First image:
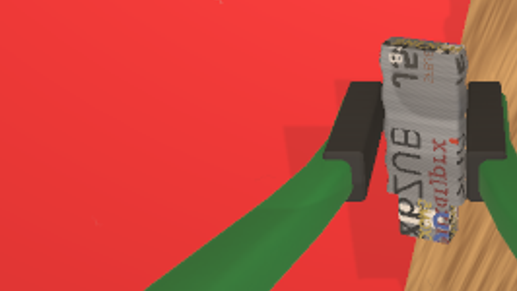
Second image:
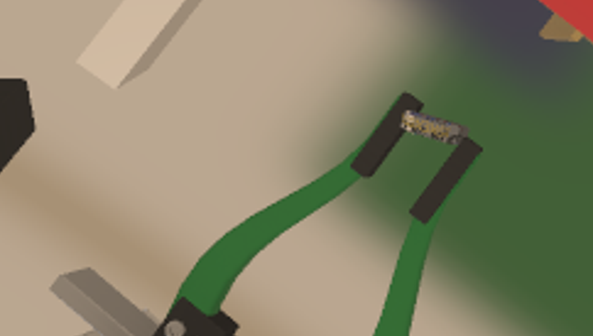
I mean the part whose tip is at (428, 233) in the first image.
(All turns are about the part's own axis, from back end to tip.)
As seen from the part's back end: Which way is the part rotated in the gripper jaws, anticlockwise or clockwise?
Clockwise
